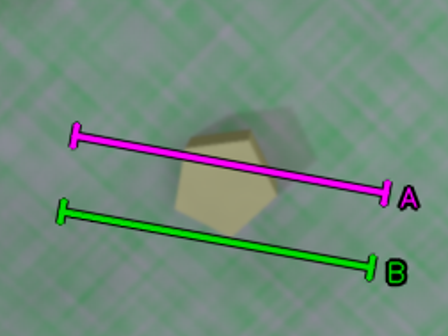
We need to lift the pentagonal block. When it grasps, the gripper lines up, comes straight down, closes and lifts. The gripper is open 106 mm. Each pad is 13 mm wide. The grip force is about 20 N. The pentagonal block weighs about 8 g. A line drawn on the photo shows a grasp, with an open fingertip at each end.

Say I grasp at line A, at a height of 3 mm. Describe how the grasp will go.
It's held firmly, and lifts cleanly.
